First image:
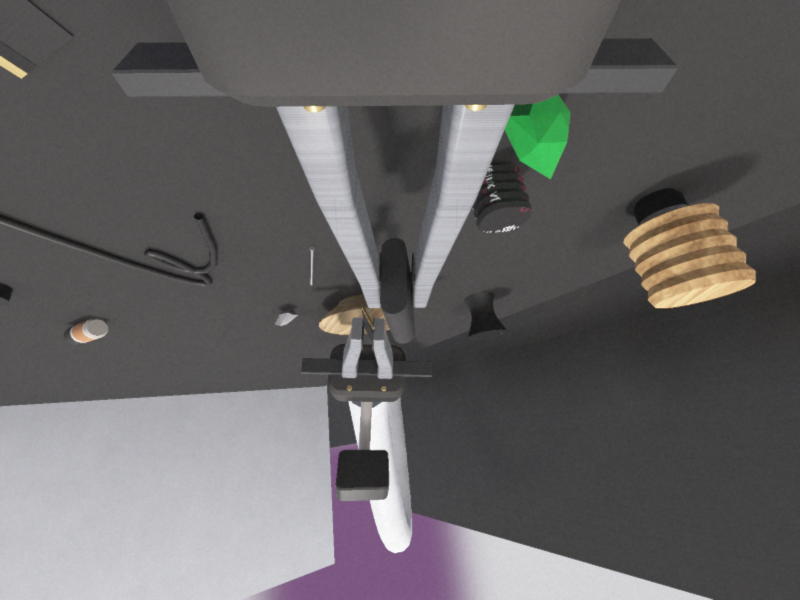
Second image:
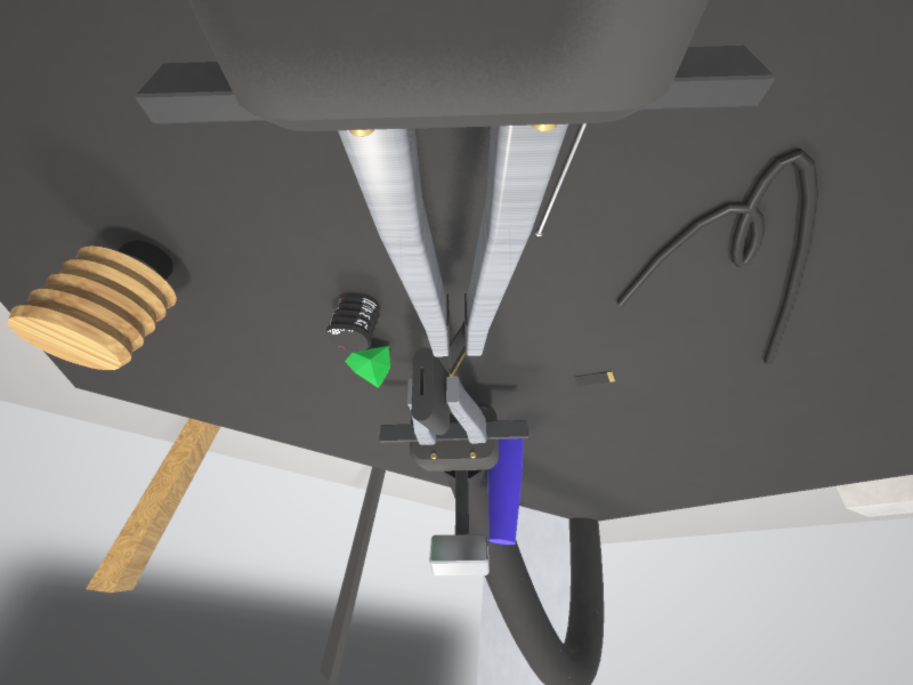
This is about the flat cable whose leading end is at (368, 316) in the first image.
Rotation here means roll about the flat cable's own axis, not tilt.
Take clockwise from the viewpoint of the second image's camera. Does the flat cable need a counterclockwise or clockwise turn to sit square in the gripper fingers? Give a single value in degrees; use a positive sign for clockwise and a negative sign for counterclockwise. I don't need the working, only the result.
-28

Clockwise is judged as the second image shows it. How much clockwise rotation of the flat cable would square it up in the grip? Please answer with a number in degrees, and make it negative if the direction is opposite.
-28

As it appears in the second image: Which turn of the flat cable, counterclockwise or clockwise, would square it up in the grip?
Counterclockwise
